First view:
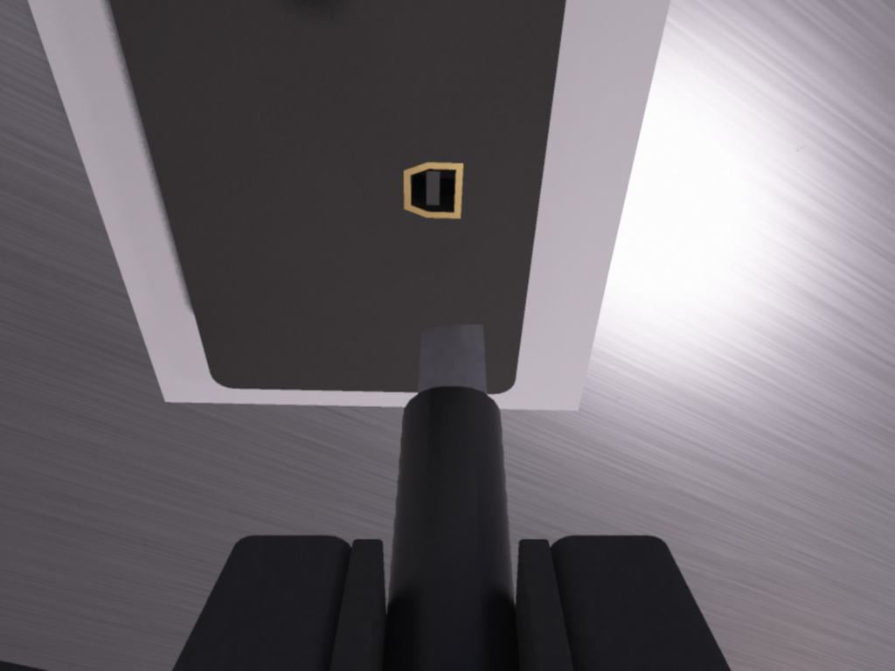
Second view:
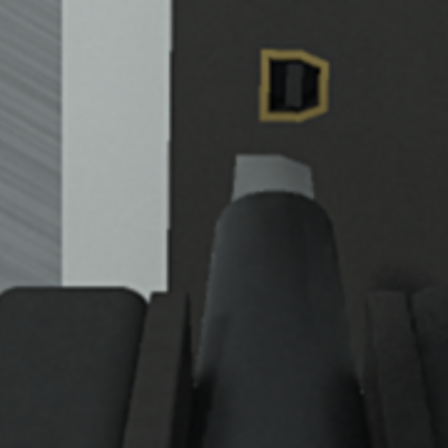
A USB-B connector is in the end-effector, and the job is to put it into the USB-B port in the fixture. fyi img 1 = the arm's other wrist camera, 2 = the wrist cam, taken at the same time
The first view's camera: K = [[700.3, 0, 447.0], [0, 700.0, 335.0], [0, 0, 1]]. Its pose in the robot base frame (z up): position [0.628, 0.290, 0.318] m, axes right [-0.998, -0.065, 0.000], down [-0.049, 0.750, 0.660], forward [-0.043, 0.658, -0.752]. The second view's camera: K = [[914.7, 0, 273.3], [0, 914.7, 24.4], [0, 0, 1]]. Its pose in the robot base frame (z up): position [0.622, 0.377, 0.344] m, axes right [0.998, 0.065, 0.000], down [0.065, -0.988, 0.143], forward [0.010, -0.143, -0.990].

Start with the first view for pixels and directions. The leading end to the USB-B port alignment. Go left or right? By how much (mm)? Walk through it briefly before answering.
Leading end at (452, 349), USB-B port at (432, 190)
Gap along the axis ≈ 41.9 mm
Pushed straight in, it lands at (450, 180)
Its miss has a component of 17.9 px right
Scale that way ≈ 5.96 px/mm
Offset = 17.9 / 5.96 = 3.0 mm
Answer: 3.0 mm left
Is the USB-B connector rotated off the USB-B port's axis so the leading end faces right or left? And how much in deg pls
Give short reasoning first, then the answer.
Leading end at (452, 349)
30 mm back along its center line: (451, 564)
If it were straight, that would be at (453, 575)
The difference has a component of 2.7 px left
At about 11.24 px/mm, that's 2.7 / 11.24 = 0.2 mm
Its rear end leans asin(0.2 / 30) = 0° that way
Answer: 0°
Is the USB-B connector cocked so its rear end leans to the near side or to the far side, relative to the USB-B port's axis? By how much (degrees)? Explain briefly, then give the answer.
Leading end at (452, 349)
30 mm back along its center line: (451, 564)
If it were straight, that would be at (453, 575)
The difference has a component of 10.1 px to the near side
At about 5.97 px/mm, that's 10.1 / 5.97 = 1.7 mm
Its rear end leans asin(1.7 / 30) = 3° that way, so its leading end points to the far side
Answer: 3° to the near side
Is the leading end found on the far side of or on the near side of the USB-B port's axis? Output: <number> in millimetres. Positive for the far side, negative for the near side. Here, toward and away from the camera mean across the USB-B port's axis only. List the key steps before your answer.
The first view: leading end at (452, 349), USB-B port at (432, 190)
The second view: leading end at (273, 192), USB-B port at (294, 86)
Let g be the gap along the axis, d the offset away from the first view's camera, and s the offset to the right in the first view
s ≈ 3.0 mm
In the first view it looks 18.9 mm out along the axis: 0.49 g + 0.87 d - 0.02 s = 18.9
In the second view it looks 10.5 mm out along the axis: 0.21 g - 0.97 d - 0.12 s = 10.5
Solving: g = 42.3 mm, d = -2.0 mm
Answer: -2.0
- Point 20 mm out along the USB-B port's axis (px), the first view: (430, 259)
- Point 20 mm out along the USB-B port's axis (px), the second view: (297, 119)
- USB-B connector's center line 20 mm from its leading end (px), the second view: (275, 287)
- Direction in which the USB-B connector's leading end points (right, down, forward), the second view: [-0.01, -0.20, 0.98]
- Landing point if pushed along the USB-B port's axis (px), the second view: (273, 99)
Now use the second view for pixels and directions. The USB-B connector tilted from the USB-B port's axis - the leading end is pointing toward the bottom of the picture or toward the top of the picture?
Up
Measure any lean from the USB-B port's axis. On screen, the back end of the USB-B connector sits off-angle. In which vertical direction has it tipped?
Down
